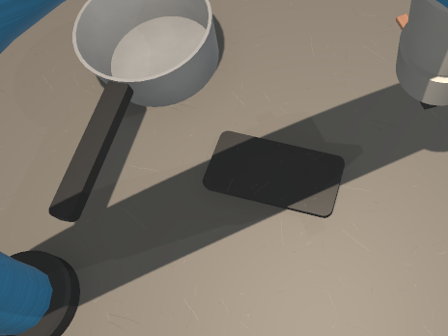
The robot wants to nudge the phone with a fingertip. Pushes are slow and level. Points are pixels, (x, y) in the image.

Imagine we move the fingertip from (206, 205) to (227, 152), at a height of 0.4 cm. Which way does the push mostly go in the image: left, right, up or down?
up

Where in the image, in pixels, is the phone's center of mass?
(274, 172)

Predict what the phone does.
It slides, and turns clockwise by about 30° (seen from above).
